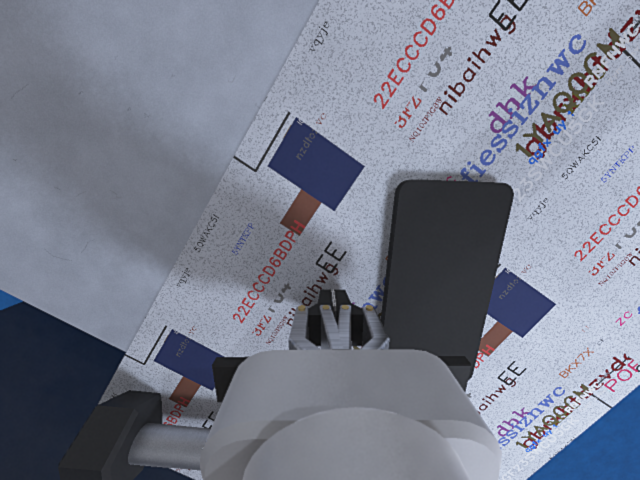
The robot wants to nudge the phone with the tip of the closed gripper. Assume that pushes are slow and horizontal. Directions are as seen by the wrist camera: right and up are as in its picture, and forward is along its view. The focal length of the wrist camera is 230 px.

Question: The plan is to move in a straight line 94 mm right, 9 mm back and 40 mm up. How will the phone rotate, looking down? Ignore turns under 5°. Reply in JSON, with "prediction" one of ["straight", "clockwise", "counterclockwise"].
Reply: {"prediction": "clockwise"}
